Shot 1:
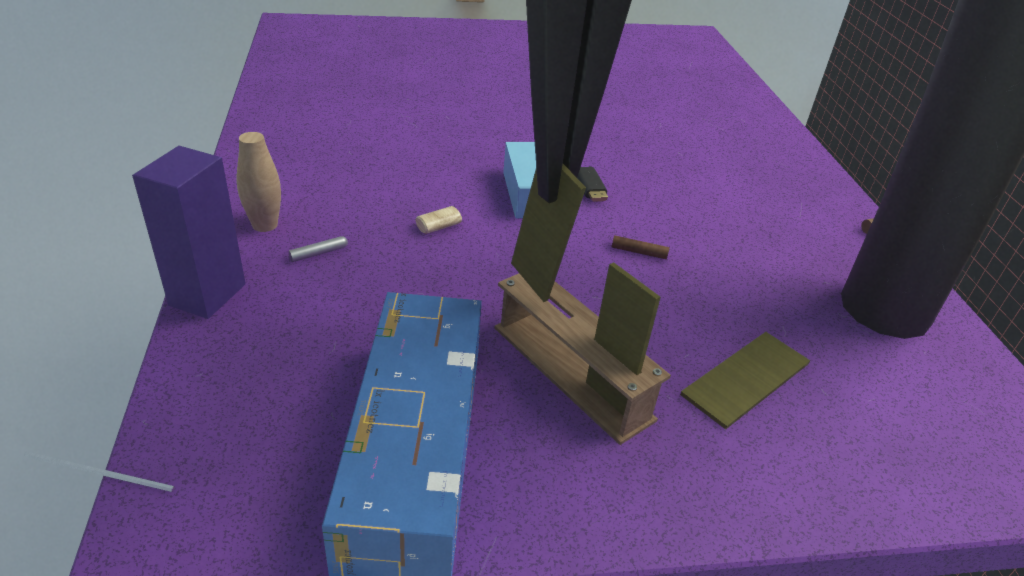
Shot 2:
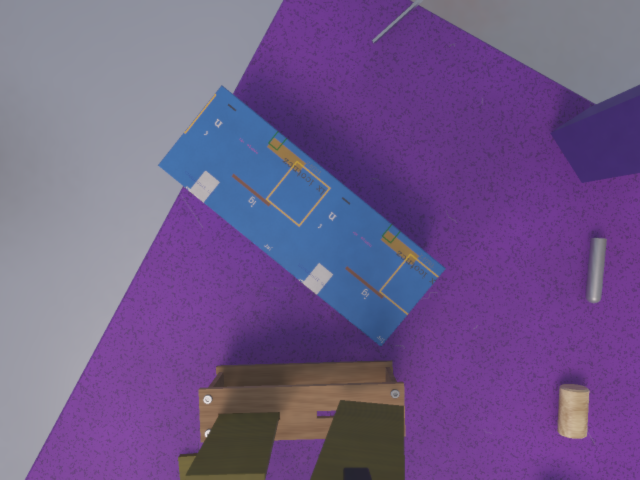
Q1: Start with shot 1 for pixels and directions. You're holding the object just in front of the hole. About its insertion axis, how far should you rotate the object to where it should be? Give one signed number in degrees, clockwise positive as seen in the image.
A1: -2°

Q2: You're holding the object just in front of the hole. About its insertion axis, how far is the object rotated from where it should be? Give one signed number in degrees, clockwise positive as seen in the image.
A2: +2°

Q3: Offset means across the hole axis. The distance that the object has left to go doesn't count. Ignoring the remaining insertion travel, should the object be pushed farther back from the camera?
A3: No.

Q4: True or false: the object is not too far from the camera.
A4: False

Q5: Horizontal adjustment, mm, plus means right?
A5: 15.7 mm

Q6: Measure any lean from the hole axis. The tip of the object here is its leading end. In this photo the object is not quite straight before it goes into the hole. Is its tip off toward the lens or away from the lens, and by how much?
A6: Away from the lens, 9°

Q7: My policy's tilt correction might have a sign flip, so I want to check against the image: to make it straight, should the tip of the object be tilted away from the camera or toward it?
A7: The tip should be tilted toward the camera.

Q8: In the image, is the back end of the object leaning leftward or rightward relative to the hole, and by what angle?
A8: Rightward, 7°

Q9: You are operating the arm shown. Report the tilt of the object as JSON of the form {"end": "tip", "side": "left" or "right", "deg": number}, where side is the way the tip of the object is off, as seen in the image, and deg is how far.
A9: {"end": "tip", "side": "left", "deg": 7}
